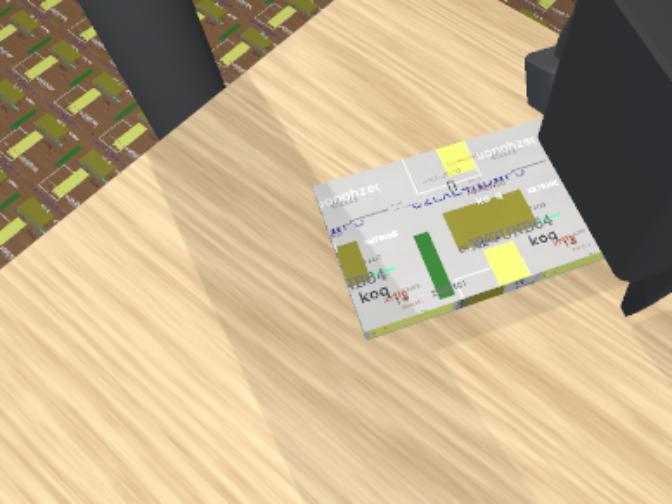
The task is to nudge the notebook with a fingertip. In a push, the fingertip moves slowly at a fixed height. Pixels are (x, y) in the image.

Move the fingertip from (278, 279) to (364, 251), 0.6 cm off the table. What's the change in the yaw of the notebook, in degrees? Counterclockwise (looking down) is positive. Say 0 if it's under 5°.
0
